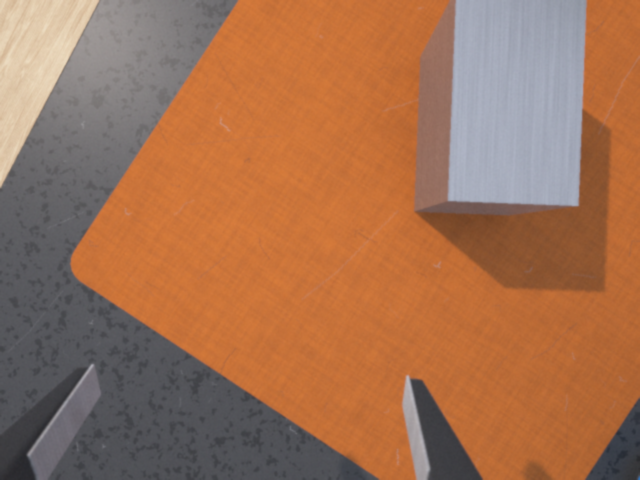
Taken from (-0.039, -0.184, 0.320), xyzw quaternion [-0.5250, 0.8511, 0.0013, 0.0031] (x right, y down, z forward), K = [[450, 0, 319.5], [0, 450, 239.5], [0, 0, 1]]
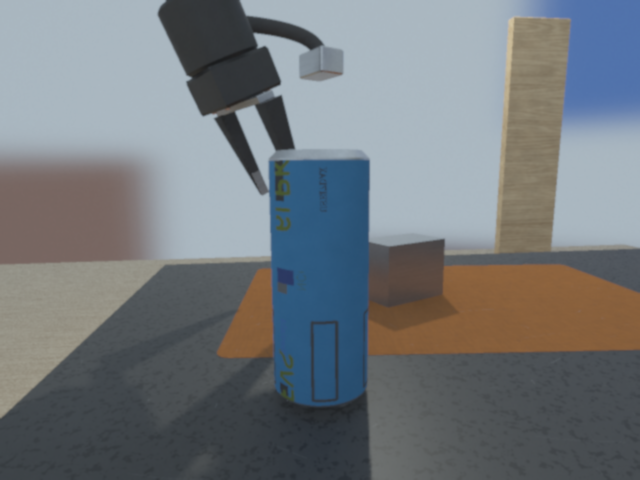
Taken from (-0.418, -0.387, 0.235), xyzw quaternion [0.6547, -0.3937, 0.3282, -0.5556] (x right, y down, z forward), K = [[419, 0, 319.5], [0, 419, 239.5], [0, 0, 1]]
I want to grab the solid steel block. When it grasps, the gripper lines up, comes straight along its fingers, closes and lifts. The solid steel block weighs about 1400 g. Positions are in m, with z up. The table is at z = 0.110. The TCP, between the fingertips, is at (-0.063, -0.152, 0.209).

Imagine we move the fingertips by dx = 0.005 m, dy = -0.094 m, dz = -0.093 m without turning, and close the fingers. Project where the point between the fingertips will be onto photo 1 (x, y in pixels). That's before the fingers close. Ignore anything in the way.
(463, 217)

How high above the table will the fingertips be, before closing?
0.005 m

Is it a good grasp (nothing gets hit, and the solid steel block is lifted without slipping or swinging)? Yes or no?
No
